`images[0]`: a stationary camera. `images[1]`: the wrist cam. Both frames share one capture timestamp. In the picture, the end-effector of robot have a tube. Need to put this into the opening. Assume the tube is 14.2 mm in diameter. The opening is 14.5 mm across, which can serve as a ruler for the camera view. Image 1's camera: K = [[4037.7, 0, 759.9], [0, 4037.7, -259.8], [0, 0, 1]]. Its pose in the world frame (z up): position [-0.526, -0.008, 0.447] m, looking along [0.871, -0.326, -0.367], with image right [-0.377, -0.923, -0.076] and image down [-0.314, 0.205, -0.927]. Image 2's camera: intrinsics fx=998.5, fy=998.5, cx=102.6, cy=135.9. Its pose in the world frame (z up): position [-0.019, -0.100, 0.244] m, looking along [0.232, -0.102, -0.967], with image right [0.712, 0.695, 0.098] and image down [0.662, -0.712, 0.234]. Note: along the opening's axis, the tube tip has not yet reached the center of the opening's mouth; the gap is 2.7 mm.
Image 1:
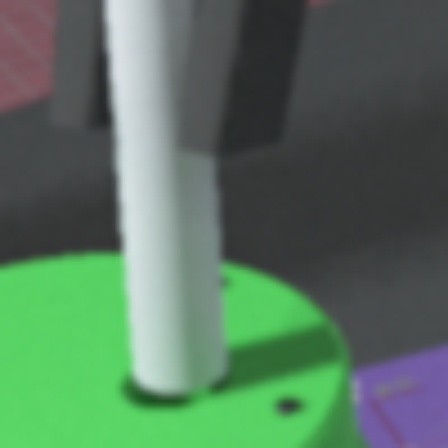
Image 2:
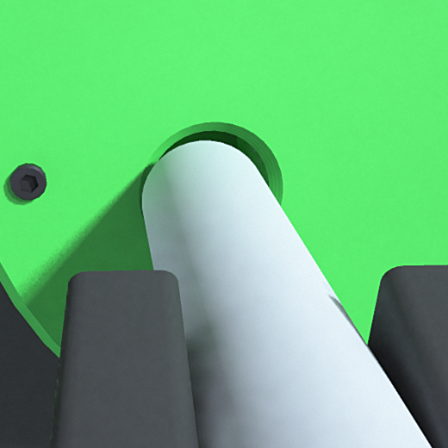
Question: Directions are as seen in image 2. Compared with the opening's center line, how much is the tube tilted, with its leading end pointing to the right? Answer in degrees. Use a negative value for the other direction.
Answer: 4
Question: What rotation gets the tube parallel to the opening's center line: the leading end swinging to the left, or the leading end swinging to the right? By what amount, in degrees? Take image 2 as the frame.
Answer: Left, 4°
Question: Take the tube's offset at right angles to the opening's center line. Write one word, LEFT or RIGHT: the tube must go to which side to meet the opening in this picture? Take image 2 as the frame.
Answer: RIGHT
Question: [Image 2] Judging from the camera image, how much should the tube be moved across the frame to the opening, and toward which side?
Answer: 1.5 mm toward the right
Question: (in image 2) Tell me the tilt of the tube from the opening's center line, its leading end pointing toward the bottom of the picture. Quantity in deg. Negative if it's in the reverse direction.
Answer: 0
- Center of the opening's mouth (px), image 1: (174, 381)
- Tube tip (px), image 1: (181, 367)
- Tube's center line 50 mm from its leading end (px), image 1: (161, 80)
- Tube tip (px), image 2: (203, 200)
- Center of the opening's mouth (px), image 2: (211, 193)
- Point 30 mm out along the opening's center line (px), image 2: (280, 291)
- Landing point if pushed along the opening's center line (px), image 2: (199, 193)
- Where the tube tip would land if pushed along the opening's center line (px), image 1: (183, 382)
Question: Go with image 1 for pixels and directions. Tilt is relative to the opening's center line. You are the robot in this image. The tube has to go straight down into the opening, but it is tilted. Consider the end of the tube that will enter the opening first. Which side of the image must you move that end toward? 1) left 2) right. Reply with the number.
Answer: 2
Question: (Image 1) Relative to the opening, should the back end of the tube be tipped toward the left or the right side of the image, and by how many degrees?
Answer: Toward the left side, 4 degrees
